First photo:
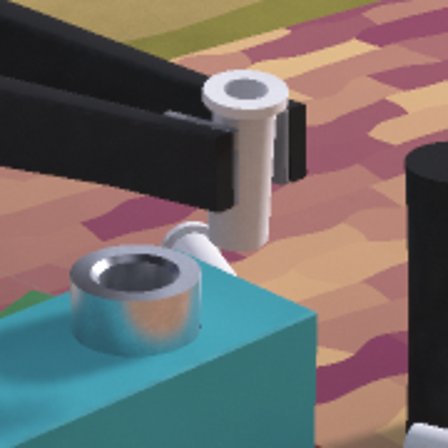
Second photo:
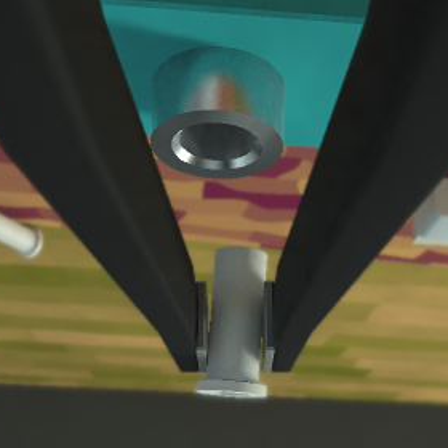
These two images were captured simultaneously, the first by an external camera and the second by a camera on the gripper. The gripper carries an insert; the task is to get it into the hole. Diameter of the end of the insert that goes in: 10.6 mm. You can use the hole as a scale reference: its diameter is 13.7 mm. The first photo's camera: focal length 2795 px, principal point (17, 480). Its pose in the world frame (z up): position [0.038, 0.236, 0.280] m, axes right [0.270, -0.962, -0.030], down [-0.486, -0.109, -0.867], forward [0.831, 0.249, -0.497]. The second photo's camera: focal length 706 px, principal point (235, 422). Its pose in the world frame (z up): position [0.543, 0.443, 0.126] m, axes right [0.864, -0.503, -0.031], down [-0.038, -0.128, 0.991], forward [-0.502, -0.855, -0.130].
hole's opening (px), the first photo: (135, 272)
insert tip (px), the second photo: (241, 254)
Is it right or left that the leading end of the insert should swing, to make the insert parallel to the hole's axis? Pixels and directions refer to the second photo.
left
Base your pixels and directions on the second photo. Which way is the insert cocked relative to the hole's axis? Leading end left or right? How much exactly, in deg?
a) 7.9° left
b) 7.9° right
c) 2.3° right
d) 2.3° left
c
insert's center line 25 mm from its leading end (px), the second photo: (232, 376)
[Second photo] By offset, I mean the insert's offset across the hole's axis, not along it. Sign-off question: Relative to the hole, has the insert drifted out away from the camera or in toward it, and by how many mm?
Out away from the camera, 20.0 mm
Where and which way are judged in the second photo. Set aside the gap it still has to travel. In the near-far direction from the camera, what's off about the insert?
It's too far from the camera.
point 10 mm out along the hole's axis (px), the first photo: (134, 221)
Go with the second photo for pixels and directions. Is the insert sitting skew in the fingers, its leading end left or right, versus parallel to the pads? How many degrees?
right, 4.2°
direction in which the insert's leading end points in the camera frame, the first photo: [0.00, 0.82, 0.58]
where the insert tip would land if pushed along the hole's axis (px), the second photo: (242, 198)
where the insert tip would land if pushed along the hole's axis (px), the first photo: (236, 297)
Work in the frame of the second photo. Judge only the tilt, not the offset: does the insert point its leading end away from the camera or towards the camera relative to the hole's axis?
towards
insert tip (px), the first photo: (237, 236)
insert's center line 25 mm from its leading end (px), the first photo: (244, 107)
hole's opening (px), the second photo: (216, 147)
